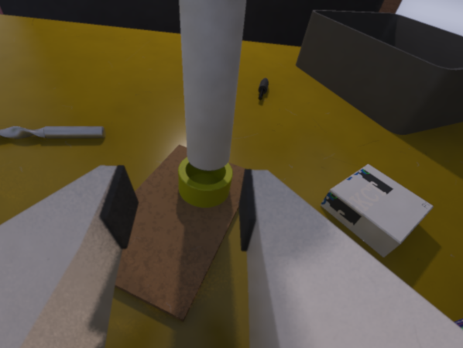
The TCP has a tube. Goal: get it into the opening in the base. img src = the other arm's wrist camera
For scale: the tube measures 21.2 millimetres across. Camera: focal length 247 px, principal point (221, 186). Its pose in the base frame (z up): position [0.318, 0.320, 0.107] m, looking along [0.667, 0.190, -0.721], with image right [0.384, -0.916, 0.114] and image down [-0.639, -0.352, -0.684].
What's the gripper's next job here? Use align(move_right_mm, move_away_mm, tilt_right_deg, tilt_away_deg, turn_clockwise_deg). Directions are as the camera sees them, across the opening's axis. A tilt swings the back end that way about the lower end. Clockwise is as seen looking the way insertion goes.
align(-0.7, 0.6, 3, -1, 0)
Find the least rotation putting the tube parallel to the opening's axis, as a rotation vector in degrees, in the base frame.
[3, 0, 0]
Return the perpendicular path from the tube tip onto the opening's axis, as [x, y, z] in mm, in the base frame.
[0.3, 0.9, 0.0]
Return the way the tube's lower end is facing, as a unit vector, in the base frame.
[0.01, -0.06, -1.00]
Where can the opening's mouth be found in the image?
(205, 169)
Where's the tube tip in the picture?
(208, 156)
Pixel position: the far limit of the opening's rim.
(207, 156)
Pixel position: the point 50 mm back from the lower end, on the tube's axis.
(211, 46)
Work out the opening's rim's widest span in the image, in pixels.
41 px
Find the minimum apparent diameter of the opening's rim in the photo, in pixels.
28 px
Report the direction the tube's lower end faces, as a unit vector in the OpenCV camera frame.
[-0.06, 0.70, 0.71]
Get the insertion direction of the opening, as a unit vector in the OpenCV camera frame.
[-0.11, 0.68, 0.72]
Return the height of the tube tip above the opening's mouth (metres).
0.010 m
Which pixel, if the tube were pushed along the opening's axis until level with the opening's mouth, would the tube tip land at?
(207, 170)
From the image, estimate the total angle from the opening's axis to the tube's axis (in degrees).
3 degrees
